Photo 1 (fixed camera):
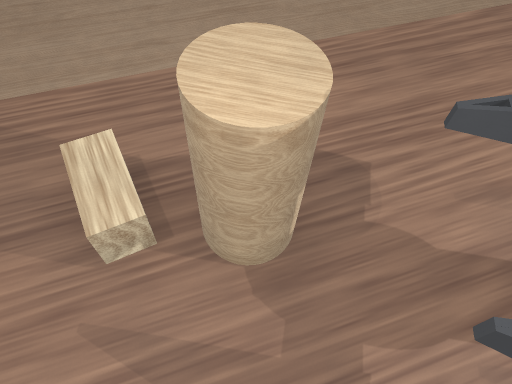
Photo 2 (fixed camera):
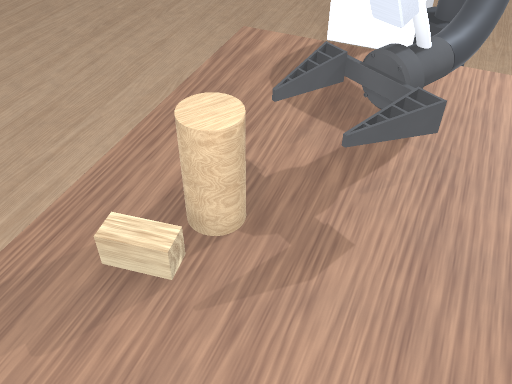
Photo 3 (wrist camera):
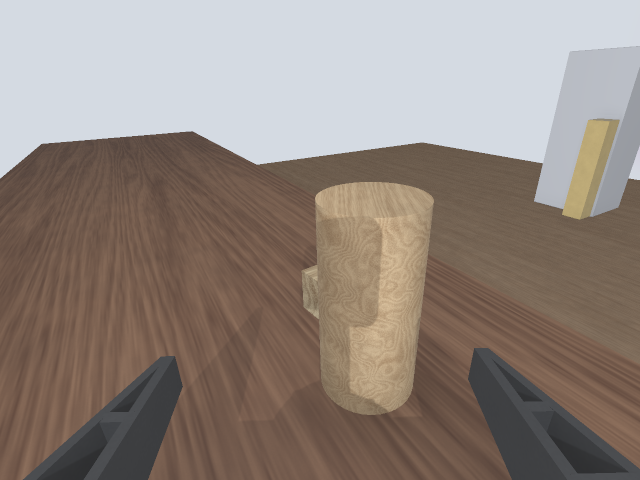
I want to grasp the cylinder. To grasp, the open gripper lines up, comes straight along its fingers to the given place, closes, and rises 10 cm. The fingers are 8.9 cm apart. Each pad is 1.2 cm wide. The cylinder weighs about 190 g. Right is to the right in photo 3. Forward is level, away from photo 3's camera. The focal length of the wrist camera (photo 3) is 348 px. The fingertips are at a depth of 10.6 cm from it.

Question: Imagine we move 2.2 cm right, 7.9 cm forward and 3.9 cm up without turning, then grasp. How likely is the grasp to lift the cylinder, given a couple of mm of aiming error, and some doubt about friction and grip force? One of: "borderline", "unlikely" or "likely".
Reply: unlikely

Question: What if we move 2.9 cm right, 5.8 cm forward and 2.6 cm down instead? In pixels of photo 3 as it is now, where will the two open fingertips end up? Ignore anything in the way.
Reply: (292, 320) and (475, 315)

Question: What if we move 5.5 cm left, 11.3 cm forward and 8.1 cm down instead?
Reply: (182, 338) and (309, 334)
